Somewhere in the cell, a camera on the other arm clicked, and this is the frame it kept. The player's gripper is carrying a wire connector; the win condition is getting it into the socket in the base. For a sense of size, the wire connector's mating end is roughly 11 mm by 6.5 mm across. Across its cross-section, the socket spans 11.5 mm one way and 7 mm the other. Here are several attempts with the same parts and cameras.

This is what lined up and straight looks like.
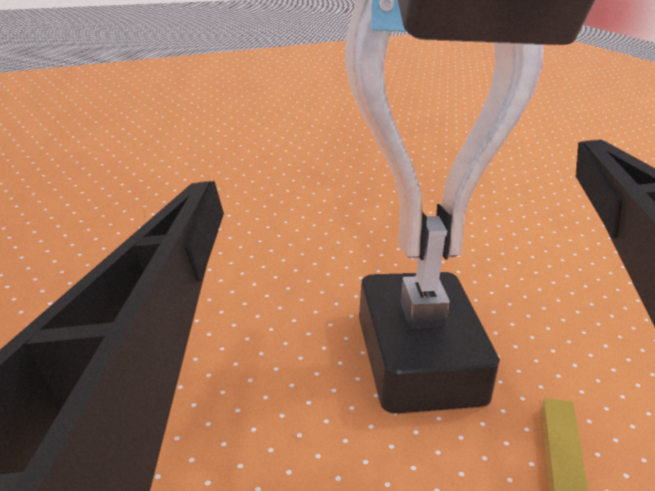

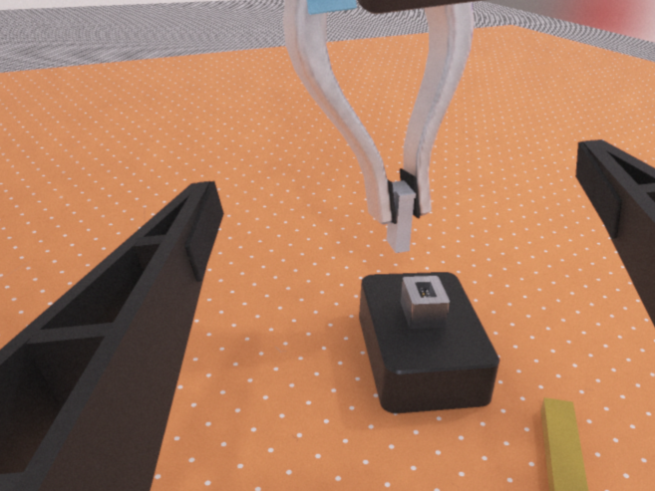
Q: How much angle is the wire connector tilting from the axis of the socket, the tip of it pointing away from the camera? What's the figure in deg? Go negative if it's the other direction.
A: 3
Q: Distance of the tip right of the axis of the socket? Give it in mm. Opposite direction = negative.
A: -13.9
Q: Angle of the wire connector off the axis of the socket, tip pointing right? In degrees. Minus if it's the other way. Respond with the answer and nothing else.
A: 1
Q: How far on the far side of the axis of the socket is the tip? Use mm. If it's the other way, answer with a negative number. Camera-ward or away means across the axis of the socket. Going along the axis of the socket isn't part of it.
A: 18.9
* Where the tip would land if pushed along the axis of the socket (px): (396, 262)
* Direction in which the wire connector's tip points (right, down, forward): [-0.05, 0.85, 0.53]

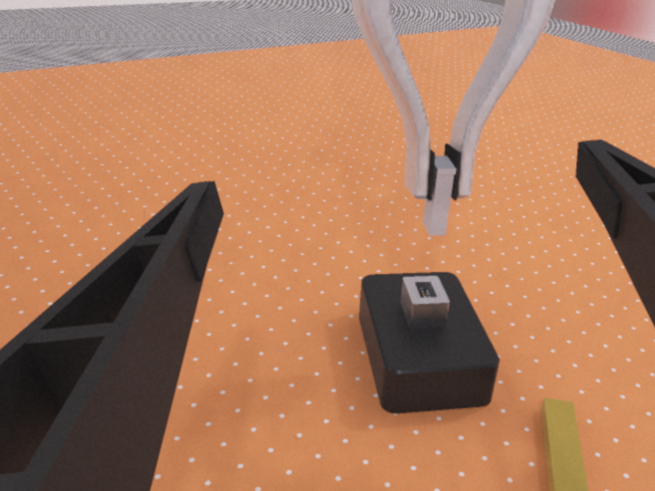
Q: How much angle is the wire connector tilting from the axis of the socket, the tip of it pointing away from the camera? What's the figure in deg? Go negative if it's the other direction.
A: 0
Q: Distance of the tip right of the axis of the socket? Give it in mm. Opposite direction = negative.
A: 0.1
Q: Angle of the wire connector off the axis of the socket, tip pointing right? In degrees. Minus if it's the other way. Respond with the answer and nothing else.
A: 0
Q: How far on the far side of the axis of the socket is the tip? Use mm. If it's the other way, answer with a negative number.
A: 0.2
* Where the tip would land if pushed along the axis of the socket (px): (426, 289)
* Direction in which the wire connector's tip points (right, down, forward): [-0.08, 0.87, 0.49]

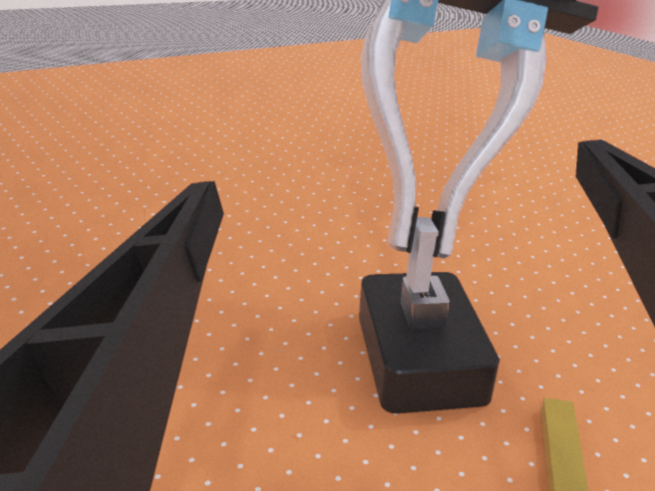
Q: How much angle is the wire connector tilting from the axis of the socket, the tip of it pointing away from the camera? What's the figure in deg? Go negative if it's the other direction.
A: -1
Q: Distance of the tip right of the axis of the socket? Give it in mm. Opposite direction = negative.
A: -3.7
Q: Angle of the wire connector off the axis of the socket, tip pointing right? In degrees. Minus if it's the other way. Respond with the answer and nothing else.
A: -1
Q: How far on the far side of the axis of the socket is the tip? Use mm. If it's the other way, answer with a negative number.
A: -1.6
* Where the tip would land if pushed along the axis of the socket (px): (416, 290)
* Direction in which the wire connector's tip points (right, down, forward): [-0.09, 0.87, 0.48]

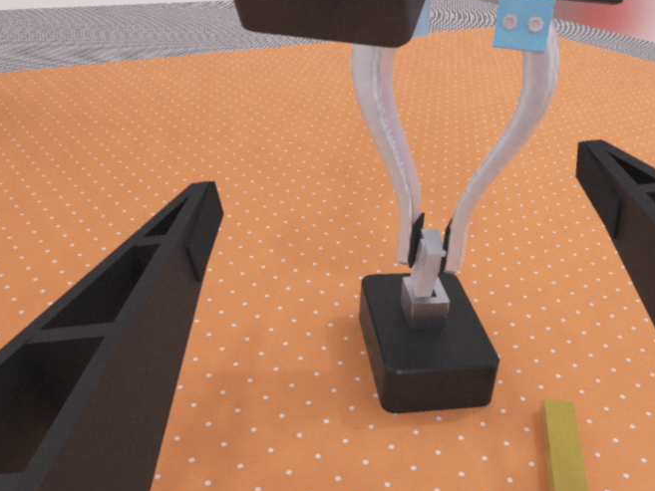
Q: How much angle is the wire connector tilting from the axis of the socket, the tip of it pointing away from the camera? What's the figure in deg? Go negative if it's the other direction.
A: 18
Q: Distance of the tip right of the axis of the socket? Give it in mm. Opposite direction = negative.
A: -2.4
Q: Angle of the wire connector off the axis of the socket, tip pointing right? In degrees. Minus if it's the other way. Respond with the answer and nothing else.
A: -6
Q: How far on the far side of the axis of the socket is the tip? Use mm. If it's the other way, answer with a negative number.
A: -1.3
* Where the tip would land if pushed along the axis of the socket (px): (419, 290)
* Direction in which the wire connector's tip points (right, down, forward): [-0.14, 0.67, 0.73]

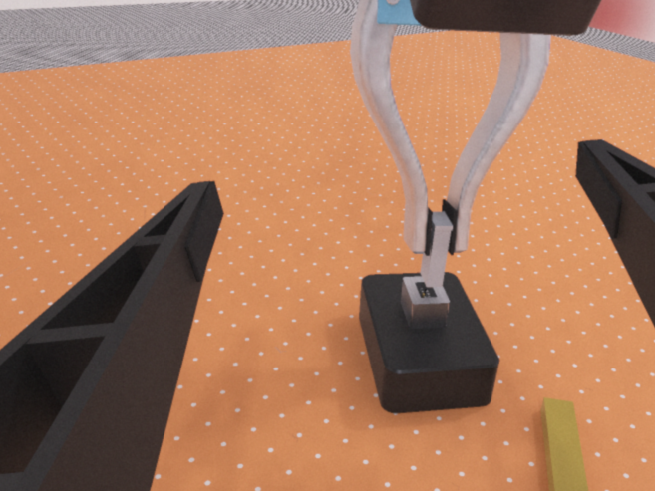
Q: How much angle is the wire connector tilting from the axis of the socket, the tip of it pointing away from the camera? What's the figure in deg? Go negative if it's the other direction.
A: -1
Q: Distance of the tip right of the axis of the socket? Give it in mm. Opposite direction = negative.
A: 1.6
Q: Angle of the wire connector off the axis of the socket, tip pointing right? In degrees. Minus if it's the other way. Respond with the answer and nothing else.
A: -1
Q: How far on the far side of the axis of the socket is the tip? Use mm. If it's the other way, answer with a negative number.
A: -0.2
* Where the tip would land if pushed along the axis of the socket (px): (429, 290)
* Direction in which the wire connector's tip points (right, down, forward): [-0.09, 0.88, 0.48]

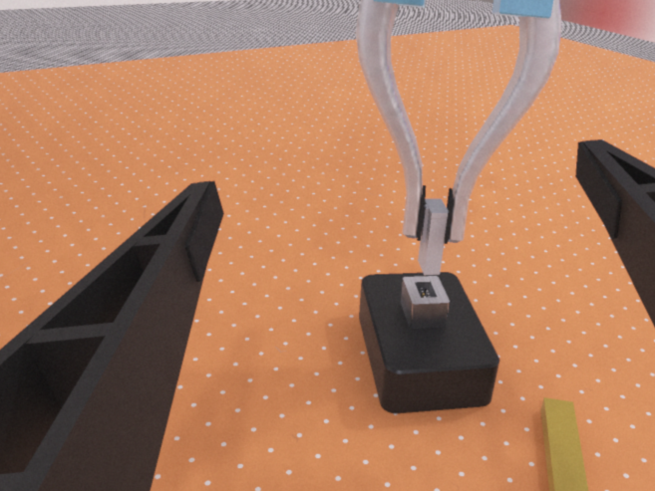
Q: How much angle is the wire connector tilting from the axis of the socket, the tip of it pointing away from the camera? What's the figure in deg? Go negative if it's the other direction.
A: 0
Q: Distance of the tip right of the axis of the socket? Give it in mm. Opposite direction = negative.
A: 0.0
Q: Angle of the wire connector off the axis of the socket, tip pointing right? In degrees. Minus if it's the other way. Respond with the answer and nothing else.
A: 0
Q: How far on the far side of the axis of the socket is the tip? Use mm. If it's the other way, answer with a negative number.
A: 0.0
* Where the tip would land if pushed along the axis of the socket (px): (425, 289)
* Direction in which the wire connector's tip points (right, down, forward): [-0.08, 0.87, 0.49]
